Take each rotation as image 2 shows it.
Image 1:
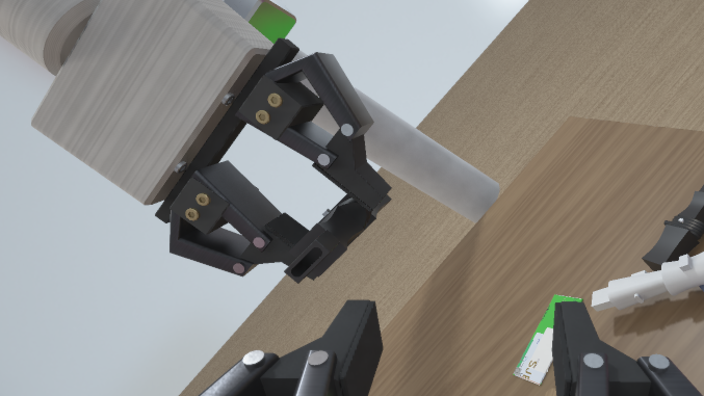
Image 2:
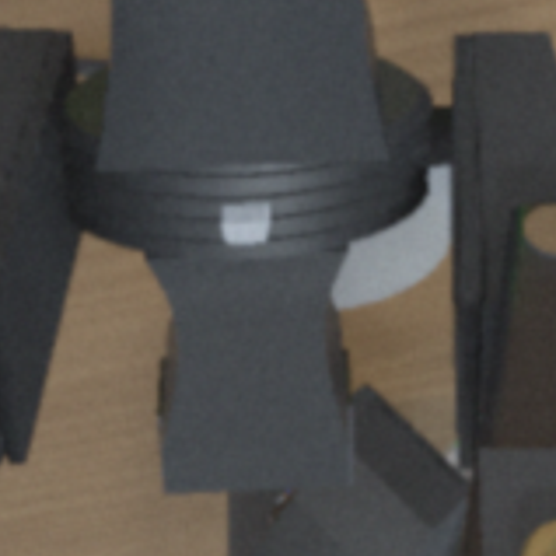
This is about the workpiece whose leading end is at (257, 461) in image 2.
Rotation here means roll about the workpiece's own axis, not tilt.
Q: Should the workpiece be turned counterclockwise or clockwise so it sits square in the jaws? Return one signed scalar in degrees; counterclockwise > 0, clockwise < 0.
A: -5
